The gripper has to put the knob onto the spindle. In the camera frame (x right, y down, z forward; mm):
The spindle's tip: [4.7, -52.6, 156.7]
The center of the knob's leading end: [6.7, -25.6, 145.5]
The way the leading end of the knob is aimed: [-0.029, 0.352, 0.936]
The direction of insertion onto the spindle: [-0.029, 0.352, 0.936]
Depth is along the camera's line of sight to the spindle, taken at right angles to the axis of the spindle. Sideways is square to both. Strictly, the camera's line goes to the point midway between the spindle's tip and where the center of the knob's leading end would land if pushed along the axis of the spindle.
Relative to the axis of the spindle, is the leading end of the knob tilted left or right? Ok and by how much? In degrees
0°
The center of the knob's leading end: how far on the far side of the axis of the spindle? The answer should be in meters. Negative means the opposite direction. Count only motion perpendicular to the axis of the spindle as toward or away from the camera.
-0.0288
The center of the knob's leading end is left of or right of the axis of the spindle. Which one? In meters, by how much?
right, 0.0050 m
